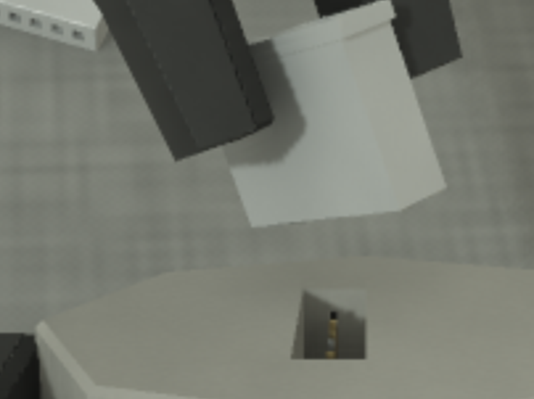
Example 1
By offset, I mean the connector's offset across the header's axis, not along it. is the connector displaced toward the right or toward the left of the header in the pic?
toward the right
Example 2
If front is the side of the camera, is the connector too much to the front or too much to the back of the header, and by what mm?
Too much to the back, 16.3 mm.
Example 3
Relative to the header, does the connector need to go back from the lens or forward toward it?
Forward toward the lens, 16.3 mm.
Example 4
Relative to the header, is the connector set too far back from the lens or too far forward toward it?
Too far back from the lens, 16.3 mm.
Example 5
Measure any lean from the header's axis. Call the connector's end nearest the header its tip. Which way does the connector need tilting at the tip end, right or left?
Left
